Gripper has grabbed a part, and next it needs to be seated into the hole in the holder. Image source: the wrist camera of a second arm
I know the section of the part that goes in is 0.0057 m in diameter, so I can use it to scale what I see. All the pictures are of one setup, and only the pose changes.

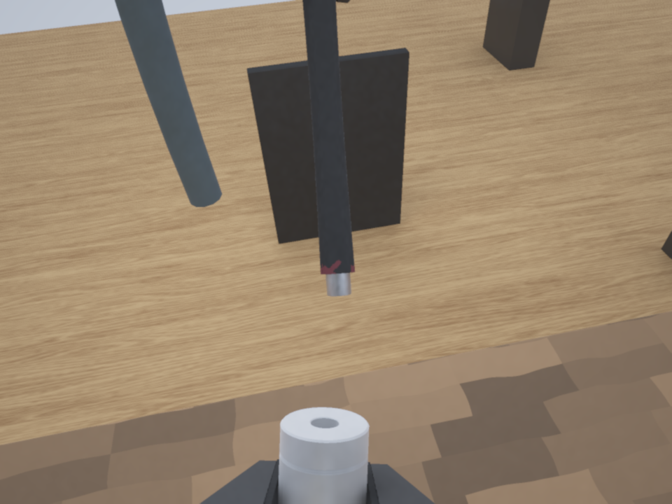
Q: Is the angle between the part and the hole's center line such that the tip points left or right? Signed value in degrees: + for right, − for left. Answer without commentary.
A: 5.9
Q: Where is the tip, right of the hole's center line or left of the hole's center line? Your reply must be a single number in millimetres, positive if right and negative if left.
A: 2.3
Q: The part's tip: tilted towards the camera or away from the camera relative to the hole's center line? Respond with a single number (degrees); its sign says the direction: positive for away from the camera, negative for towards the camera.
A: -0.3
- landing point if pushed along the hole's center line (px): (334, 418)
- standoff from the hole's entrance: 29.0 mm

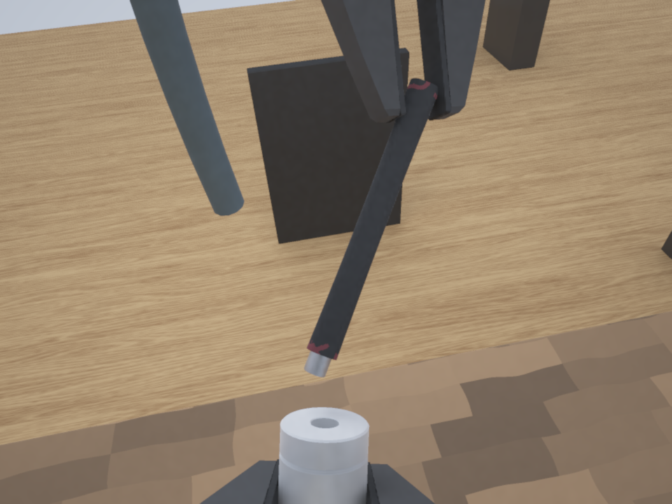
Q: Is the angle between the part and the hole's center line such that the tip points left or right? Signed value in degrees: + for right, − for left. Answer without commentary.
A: -19.3
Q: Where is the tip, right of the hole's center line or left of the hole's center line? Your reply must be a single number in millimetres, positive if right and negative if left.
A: -3.0
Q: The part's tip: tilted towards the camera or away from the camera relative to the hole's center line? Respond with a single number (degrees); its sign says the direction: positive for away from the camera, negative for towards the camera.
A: -5.5
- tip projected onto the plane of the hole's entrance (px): (313, 406)
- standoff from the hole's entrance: 8.4 mm

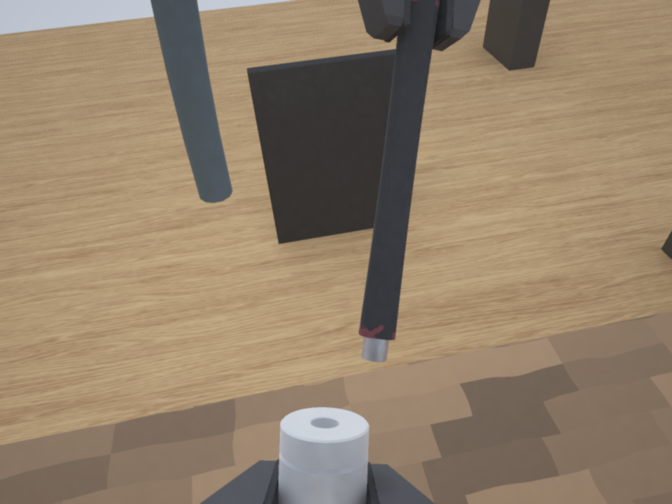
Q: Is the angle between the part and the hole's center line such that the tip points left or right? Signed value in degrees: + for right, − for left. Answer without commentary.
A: -5.1
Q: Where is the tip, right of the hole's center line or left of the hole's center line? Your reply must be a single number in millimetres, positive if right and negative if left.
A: 10.4
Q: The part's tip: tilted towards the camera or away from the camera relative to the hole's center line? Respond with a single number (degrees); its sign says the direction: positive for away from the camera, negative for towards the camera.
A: 0.9
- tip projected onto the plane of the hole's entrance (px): (371, 429)
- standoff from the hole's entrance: 15.9 mm

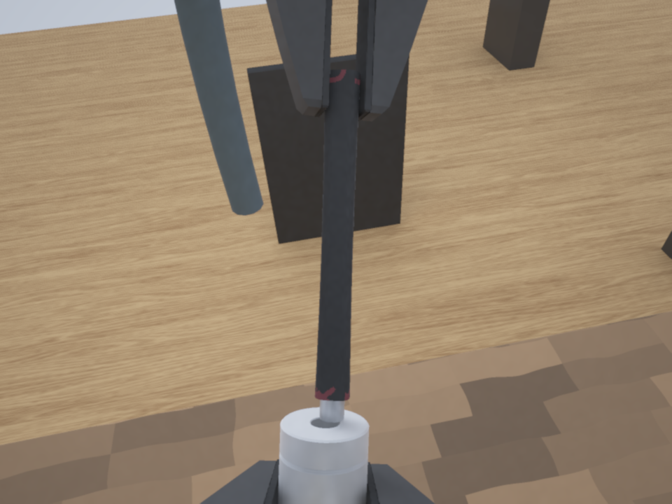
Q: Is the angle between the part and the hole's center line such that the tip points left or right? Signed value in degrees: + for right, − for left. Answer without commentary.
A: 0.2
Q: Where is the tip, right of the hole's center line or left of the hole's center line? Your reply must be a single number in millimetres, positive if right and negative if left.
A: 1.5
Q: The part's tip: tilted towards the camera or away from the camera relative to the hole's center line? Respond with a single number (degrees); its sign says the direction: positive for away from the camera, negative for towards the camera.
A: -0.6
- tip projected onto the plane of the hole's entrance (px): (331, 421)
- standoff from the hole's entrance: 0.6 mm

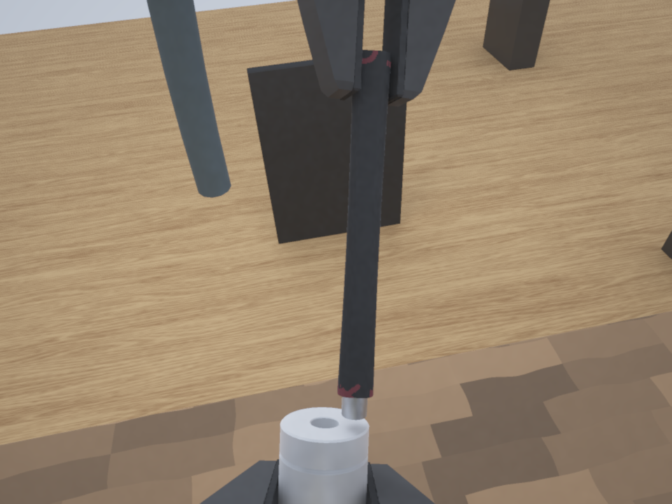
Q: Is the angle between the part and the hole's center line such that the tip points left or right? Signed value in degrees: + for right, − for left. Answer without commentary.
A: -0.7
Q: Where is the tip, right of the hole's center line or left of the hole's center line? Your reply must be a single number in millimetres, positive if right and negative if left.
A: 6.5
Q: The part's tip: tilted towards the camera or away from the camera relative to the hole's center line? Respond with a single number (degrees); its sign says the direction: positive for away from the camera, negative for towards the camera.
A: 2.1
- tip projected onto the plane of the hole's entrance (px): (353, 426)
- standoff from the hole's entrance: 2.6 mm

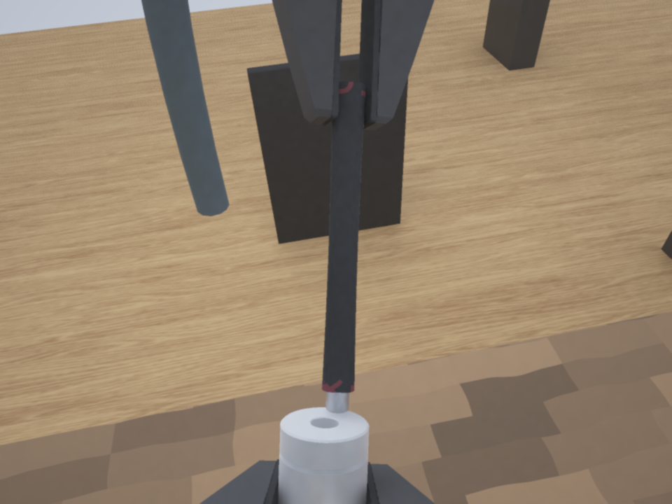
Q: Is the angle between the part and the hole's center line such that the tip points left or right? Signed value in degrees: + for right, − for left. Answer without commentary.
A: 0.0
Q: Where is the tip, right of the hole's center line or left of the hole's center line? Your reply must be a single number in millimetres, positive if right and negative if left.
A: 2.8
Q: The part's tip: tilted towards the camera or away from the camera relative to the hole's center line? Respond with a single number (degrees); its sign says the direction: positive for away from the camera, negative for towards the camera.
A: 0.0
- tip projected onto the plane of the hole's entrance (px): (337, 409)
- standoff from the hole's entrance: 0.1 mm

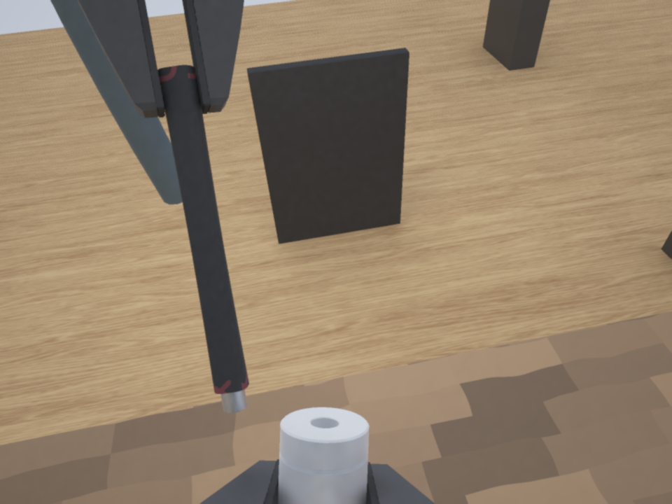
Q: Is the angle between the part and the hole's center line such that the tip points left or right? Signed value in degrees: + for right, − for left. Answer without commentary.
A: 10.6
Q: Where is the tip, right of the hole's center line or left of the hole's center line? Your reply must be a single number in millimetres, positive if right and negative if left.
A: -20.8
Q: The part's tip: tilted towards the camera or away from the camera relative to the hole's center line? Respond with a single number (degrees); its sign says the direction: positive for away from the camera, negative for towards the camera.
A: 4.0
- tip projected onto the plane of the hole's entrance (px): (235, 410)
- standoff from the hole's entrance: 0.7 mm

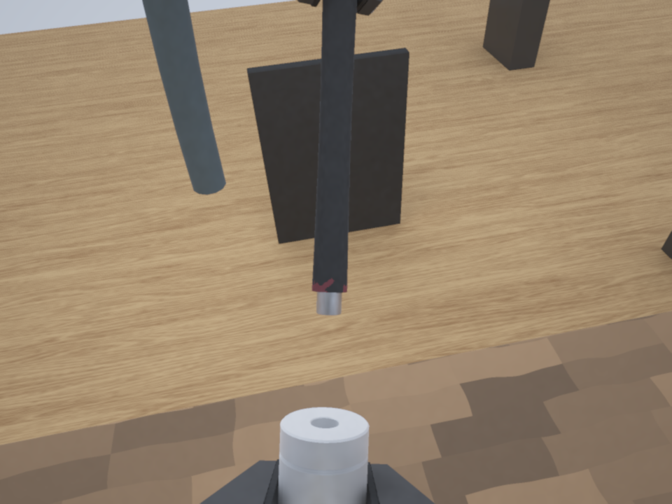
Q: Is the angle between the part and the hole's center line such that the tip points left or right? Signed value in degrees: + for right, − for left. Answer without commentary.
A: 0.0
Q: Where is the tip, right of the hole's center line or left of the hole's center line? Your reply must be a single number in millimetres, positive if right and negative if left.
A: 0.0
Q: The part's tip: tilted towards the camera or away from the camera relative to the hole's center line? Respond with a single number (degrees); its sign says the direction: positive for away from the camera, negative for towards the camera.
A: 0.0
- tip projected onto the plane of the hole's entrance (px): (324, 422)
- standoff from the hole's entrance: 25.0 mm
